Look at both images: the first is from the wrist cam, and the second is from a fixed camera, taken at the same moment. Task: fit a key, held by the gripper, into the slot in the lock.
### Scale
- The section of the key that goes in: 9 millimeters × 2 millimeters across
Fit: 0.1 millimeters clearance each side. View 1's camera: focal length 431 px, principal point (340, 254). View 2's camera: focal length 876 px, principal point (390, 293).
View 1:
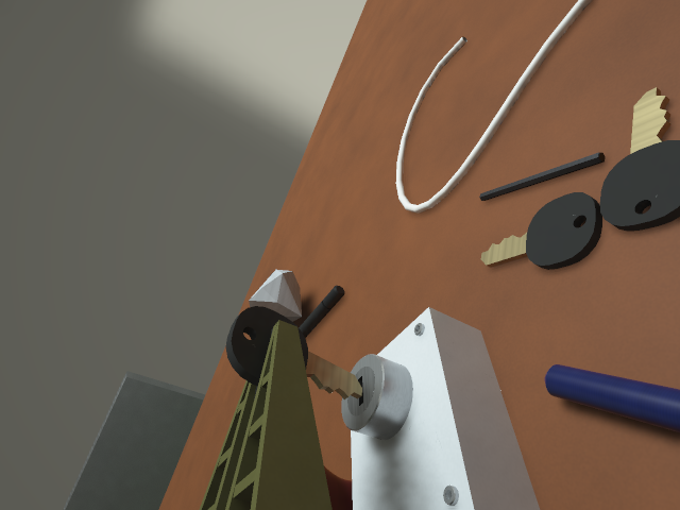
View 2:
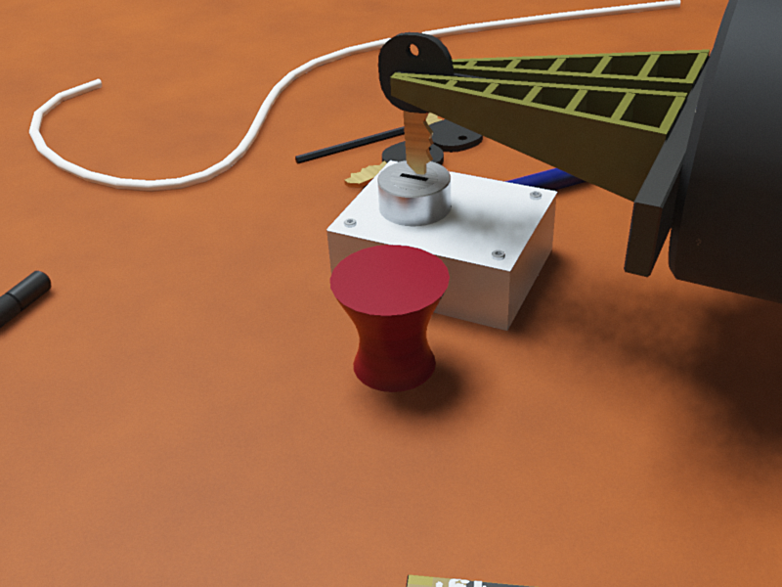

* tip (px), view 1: (359, 393)
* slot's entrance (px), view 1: (360, 390)
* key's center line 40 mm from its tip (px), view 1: (242, 334)
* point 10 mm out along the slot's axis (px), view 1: (332, 380)
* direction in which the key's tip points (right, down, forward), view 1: [0.80, 0.50, 0.33]
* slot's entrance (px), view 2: (414, 177)
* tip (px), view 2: (421, 173)
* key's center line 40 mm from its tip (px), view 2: (413, 45)
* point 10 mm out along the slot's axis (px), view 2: (413, 148)
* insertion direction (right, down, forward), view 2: [0.05, 0.79, 0.61]
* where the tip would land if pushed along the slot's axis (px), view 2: (421, 176)
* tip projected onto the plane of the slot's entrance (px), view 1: (363, 394)

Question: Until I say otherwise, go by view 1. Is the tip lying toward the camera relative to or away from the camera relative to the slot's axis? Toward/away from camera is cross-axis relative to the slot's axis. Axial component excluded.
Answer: toward

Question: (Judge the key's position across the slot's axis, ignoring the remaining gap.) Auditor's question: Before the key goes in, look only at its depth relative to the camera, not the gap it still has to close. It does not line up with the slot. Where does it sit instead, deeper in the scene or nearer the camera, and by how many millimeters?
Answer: Nearer the camera, 2 mm

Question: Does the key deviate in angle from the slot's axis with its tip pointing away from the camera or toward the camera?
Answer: away

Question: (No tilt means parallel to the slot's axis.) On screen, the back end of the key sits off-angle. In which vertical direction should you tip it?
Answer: Down
